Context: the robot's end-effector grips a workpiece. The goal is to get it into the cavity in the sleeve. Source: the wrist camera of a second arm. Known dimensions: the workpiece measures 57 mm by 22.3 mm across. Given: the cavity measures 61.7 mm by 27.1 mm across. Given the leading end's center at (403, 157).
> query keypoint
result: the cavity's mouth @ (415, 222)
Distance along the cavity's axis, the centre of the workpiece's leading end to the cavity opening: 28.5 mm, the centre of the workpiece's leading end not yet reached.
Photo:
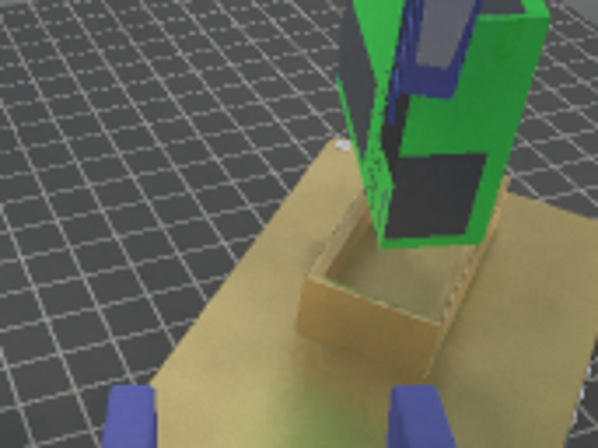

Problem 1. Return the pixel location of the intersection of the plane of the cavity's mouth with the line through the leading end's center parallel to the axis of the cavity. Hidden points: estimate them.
(381, 252)
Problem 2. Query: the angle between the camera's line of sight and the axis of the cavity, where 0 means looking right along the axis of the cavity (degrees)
54°
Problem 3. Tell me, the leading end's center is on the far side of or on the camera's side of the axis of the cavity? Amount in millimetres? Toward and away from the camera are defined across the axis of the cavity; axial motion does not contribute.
camera's side, 15.4 mm
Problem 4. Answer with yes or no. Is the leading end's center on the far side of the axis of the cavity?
no
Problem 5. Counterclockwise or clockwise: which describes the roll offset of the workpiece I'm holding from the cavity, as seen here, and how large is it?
Counterclockwise, 31°.
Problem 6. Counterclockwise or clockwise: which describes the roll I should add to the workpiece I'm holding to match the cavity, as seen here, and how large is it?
Clockwise, 31°.
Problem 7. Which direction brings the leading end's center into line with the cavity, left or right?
right
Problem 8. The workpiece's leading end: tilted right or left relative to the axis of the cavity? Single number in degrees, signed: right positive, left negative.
+1
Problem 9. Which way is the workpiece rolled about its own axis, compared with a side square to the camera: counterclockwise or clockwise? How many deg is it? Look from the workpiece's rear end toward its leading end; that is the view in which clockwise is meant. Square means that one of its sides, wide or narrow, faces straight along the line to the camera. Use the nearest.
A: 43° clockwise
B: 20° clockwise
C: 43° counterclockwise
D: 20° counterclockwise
D
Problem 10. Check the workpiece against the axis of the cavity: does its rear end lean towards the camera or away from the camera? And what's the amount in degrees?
towards, 9°
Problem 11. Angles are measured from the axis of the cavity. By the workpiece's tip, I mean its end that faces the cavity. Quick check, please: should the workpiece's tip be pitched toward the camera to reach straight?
Yes
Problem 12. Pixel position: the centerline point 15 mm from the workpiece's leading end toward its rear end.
(413, 108)
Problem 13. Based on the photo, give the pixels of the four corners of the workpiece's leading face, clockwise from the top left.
(339, 82), (421, 78), (477, 243), (382, 249)
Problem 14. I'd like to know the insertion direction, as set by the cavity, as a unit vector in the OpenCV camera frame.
[-0.08, 0.76, 0.64]
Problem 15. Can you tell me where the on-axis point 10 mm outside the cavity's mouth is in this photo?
(423, 191)
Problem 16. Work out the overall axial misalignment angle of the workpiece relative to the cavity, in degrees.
9°
